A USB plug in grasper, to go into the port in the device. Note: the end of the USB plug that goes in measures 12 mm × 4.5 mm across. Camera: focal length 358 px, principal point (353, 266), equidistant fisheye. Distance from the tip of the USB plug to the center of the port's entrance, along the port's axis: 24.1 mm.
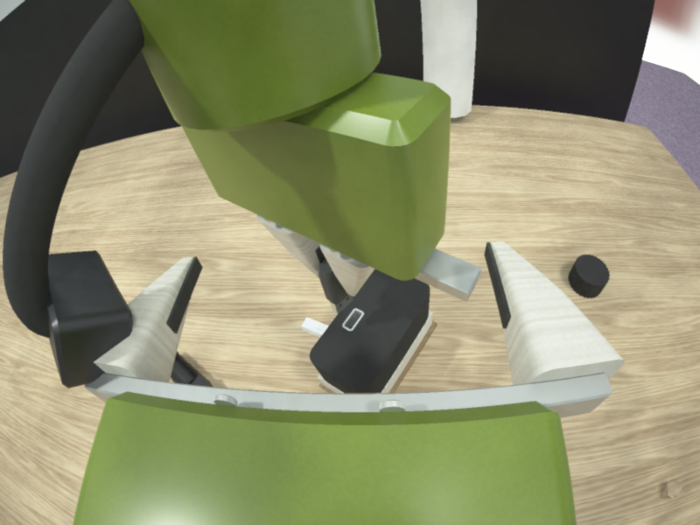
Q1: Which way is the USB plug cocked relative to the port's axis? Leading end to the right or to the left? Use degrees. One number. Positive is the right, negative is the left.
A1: -1.7

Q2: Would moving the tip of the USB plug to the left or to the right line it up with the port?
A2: Right

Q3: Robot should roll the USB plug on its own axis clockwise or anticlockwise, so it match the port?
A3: anticlockwise

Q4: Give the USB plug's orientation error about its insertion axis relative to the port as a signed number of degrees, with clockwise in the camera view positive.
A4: 9.0°

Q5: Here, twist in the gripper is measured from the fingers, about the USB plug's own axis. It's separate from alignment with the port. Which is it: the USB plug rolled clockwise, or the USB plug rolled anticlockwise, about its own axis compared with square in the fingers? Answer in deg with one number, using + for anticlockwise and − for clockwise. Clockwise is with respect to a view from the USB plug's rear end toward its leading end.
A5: -9.0

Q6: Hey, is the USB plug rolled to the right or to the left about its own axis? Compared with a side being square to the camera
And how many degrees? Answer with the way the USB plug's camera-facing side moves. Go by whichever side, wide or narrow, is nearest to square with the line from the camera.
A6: 31.9° right
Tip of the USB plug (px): (342, 305)
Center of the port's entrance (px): (353, 319)
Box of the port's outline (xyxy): [343, 309, 362, 329]
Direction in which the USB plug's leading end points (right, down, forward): [0.13, 0.61, 0.78]
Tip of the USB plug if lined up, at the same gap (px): (346, 299)
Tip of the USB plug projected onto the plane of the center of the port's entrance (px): (349, 324)
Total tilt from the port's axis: 2.6°
